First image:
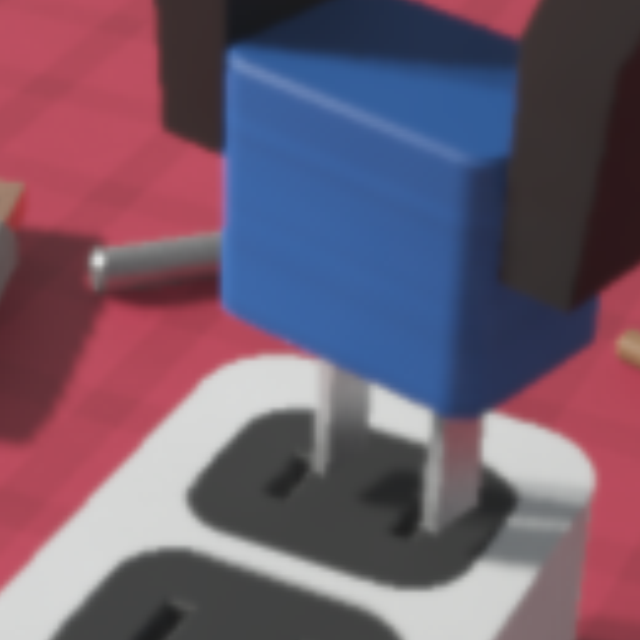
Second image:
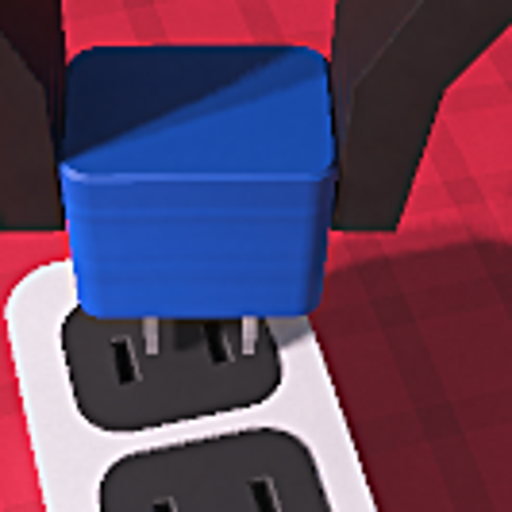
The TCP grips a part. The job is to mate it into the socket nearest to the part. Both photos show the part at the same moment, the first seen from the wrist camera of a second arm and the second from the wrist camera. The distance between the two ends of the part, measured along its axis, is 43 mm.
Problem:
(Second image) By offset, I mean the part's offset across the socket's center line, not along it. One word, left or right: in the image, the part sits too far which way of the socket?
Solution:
right
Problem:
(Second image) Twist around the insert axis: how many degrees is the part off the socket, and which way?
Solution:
14.0°, clockwise
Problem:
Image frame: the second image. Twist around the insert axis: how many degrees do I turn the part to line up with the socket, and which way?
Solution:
14.0°, counterclockwise
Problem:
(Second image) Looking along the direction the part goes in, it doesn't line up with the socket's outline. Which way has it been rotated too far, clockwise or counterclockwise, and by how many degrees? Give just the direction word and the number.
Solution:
clockwise 14.0
